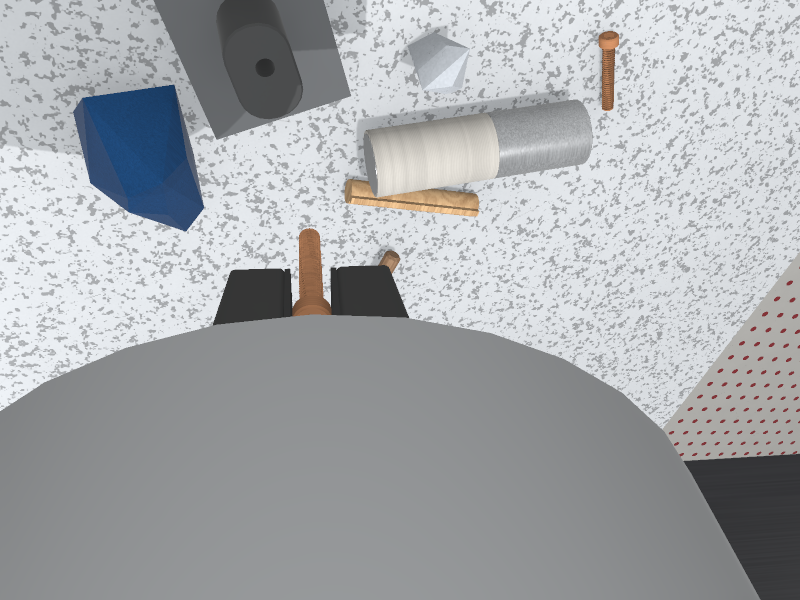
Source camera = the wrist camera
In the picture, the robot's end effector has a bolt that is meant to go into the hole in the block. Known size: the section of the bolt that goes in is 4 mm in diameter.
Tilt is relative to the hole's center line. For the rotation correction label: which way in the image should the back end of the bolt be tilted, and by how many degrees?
Right, 6°
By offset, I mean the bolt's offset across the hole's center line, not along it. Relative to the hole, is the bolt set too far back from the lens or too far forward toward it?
Too far forward toward the lens, 1 mm.
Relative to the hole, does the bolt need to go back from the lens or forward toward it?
Back from the lens, 1 mm.
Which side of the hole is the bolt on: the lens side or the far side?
the lens side
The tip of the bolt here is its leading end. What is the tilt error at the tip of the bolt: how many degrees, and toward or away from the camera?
9° away from the camera
